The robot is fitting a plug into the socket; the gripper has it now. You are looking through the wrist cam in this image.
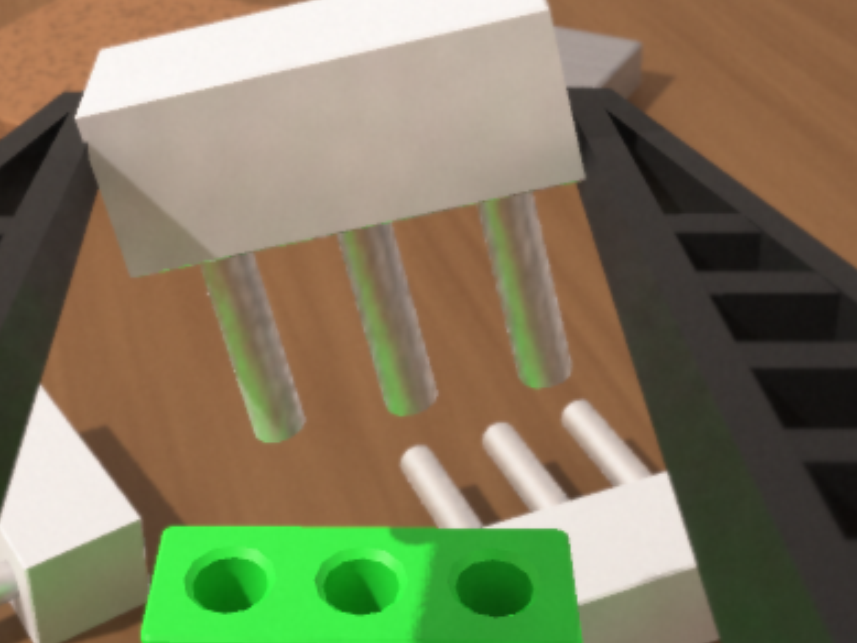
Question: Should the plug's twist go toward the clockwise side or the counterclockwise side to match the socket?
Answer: clockwise
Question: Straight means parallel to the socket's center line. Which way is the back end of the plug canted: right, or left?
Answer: It's canted left.
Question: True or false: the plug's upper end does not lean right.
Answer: true
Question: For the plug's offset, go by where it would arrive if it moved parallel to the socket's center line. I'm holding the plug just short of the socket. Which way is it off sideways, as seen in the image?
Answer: Right.
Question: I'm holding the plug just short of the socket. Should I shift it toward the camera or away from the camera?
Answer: I should shift it toward the camera.
